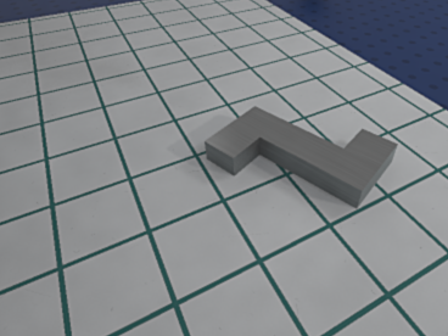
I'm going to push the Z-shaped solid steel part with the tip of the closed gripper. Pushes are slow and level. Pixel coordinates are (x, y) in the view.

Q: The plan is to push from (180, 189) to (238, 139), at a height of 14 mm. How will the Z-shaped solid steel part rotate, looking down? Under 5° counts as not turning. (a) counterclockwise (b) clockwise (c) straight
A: b
